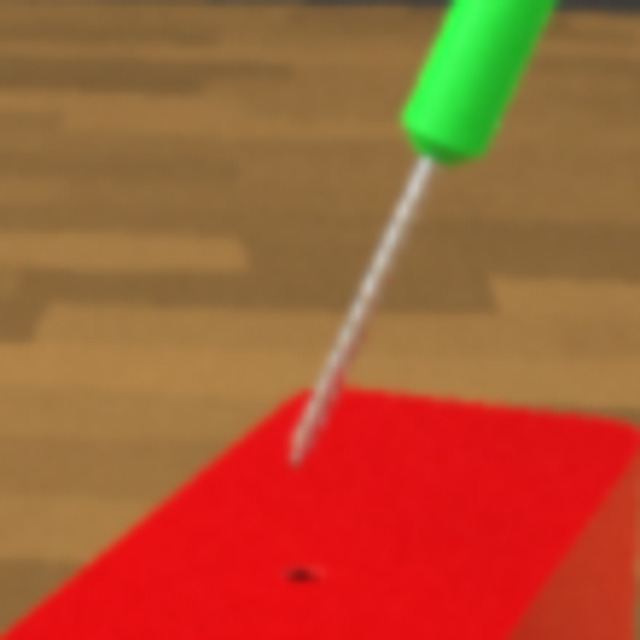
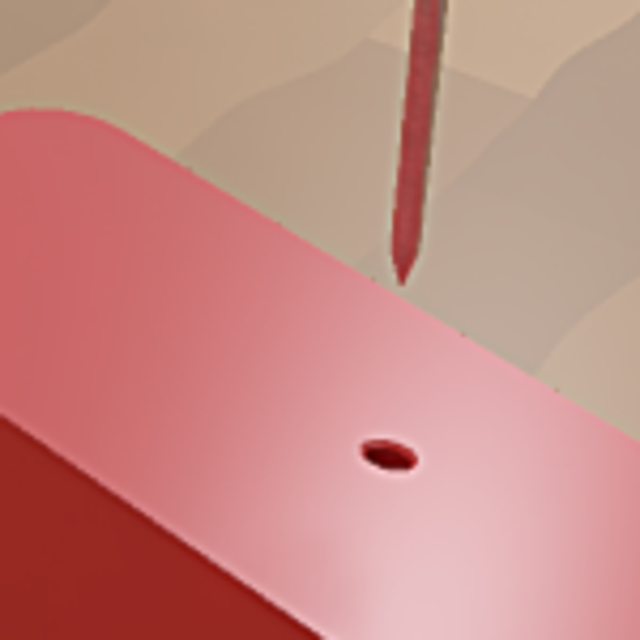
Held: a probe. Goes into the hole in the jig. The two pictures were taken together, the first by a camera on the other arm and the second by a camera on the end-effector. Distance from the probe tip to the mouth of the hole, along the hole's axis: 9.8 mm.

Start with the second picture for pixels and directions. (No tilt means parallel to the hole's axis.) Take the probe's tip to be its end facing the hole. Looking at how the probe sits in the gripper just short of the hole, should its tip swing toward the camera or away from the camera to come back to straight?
Its tip should swing 21° toward the camera.
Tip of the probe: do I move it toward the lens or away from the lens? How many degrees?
Toward the lens, 21°
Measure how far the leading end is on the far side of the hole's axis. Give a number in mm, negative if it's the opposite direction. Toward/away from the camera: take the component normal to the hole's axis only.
2
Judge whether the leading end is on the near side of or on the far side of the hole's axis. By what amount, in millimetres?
Far side, 2 mm
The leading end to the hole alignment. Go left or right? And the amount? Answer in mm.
Right, 2 mm
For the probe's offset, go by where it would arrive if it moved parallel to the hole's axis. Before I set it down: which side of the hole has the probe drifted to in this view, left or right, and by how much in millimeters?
Left, 2 millimeters
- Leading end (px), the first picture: (291,469)
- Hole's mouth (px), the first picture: (304,573)
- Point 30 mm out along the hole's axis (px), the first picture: (316,223)
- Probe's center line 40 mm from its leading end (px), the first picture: (495,23)
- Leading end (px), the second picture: (401,285)
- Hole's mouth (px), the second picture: (389,455)
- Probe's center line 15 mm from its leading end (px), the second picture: (423,71)
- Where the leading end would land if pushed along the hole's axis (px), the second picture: (365,433)
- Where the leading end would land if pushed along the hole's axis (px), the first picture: (287,582)
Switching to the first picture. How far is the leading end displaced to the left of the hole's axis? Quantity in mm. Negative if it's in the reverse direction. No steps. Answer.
1
